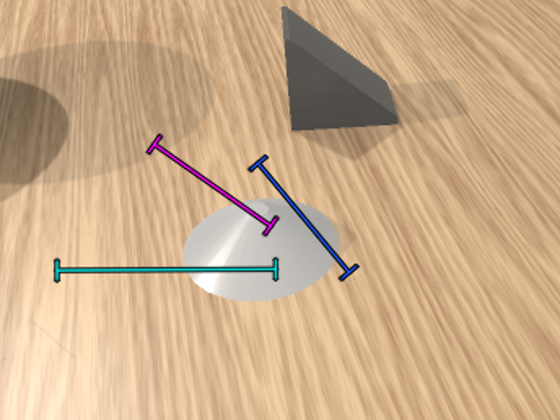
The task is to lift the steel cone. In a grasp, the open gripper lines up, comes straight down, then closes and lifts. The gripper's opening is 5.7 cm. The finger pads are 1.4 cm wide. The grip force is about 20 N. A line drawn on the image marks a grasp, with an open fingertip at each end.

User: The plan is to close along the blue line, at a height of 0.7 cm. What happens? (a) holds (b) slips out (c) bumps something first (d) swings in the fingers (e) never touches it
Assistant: b
